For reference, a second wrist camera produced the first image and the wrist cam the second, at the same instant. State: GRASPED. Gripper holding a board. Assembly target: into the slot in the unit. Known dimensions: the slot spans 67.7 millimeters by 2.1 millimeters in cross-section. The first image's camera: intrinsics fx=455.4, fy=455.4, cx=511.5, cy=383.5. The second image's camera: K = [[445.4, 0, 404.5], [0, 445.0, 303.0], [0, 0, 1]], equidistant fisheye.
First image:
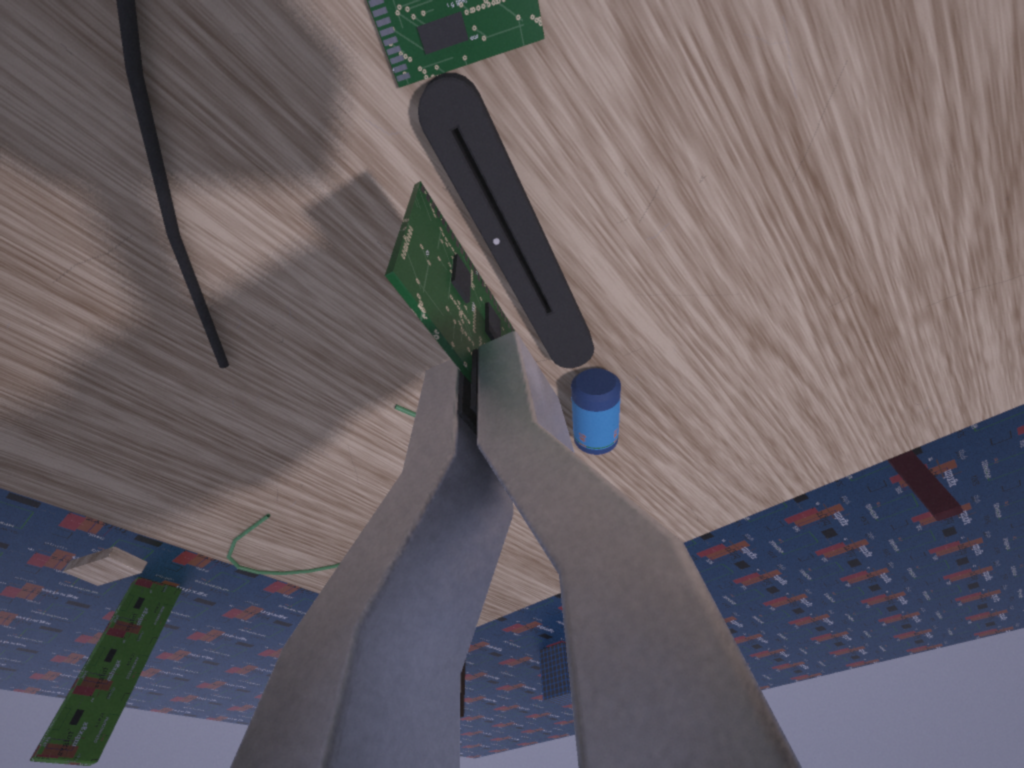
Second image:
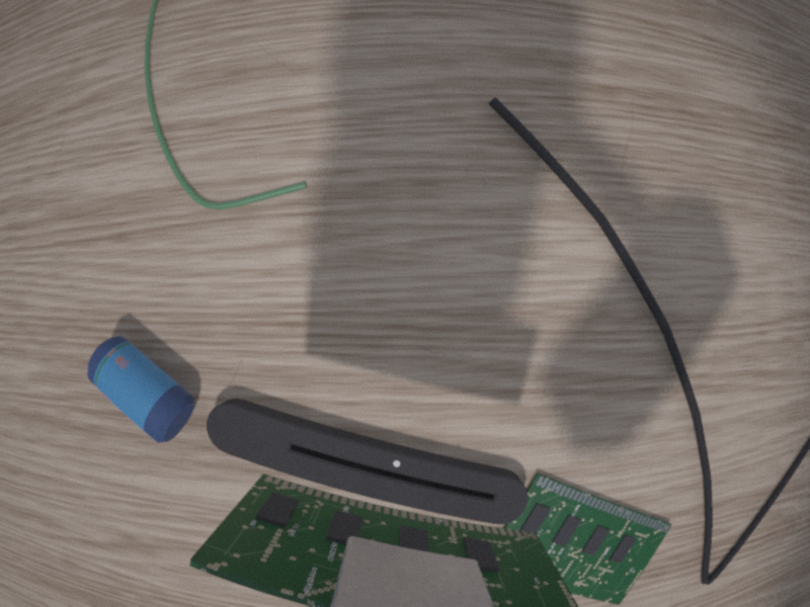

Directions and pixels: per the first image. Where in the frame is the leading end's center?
[492, 299]
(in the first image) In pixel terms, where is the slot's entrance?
[508, 234]
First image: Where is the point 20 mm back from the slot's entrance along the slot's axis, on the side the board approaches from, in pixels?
[511, 264]
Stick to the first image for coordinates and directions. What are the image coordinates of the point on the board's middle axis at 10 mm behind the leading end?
[492, 320]
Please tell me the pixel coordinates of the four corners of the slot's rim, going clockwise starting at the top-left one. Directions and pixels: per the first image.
[452, 134], [458, 131], [551, 310], [546, 313]
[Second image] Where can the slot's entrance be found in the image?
[393, 476]
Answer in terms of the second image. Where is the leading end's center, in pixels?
[401, 512]
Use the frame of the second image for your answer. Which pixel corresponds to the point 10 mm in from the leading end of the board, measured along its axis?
[400, 532]
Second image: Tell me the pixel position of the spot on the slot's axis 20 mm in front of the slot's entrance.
[391, 502]
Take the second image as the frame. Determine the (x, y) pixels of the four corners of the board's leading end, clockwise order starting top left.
[268, 474], [530, 531], [528, 537], [267, 480]
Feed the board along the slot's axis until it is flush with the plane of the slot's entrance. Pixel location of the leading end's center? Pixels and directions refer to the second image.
[402, 461]
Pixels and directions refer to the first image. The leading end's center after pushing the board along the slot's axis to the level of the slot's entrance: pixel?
[490, 238]
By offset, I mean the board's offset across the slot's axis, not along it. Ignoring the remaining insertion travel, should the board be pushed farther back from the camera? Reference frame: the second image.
Yes.
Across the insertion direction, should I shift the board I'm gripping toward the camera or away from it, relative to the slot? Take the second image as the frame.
I should shift it away from the camera.
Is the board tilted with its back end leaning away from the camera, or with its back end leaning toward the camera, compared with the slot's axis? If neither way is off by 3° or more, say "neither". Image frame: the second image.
neither
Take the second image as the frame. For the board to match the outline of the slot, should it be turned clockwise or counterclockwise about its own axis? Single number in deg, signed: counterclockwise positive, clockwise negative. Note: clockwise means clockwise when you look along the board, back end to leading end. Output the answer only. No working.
-1
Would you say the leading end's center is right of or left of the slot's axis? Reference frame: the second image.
right
